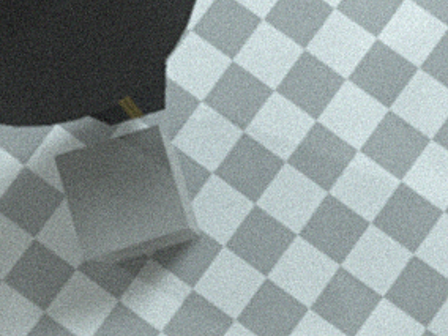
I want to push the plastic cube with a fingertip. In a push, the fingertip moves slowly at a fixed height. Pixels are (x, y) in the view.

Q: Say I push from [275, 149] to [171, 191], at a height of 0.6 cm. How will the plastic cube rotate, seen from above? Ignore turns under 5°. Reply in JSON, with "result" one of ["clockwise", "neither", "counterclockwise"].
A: {"result": "neither"}
